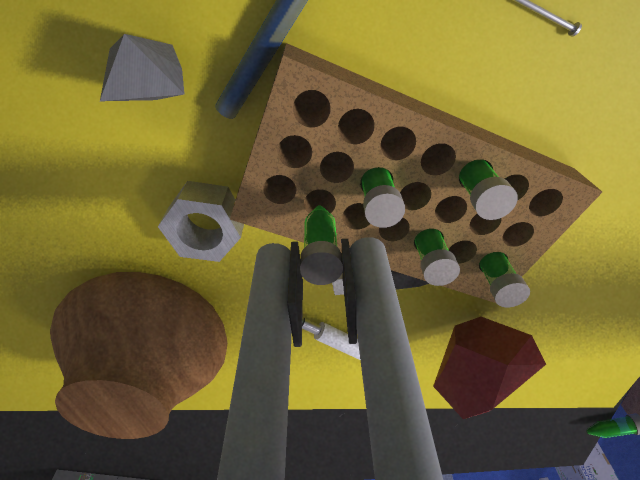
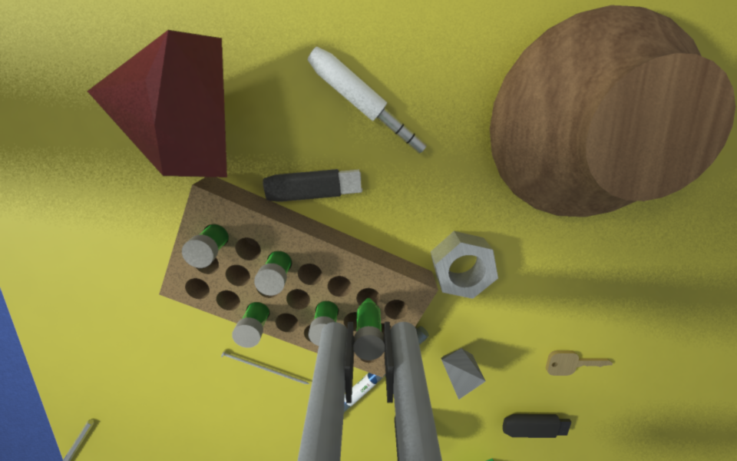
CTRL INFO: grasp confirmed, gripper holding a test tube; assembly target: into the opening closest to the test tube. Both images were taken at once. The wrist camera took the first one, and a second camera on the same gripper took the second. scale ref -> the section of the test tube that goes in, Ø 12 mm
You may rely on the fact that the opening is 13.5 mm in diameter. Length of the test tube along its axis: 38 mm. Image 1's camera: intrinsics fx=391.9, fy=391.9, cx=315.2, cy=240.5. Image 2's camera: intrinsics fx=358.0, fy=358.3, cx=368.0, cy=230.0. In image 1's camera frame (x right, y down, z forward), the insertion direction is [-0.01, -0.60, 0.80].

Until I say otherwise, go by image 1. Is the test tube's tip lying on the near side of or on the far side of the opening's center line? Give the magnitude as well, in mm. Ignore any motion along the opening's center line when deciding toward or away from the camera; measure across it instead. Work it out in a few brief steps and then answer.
Image 1: tip at (319, 208), opening at (319, 203)
Image 2: tip at (368, 300), opening at (368, 298)
Let g be the gap along the axis, d the offset away from image 1's camera, and s the offset to the right in image 1
s ≈ -0.2 mm
In image 1 it looks 2.0 mm out along the axis: 0.52 g + 0.86 d = 2.0
In image 2 it looks 1.2 mm out along the axis: 0.54 g - 0.84 d - 0.03 s = 1.2
Solving: g = 3.0 mm, d = 0.5 mm
Final answer: Far side, 0.5 mm

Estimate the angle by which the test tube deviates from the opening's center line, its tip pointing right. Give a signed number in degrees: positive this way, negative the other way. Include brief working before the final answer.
Tip at (319, 208)
30 mm back along its center line: (320, 253)
If it were straight, that would be at (321, 253)
The difference has a component of 0.1 px left
At about 2.85 px/mm, that's 0.1 / 2.85 = 0.0 mm
Its tail end leans asin(0.0 / 30) = 0° that way
Final answer: 0
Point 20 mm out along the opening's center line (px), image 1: (320, 231)
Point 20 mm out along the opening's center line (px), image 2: (368, 319)
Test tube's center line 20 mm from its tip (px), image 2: (368, 322)
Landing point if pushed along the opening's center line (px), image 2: (368, 297)
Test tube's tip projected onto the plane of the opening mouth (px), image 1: (319, 204)

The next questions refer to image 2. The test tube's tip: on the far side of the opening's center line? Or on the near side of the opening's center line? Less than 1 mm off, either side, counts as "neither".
neither
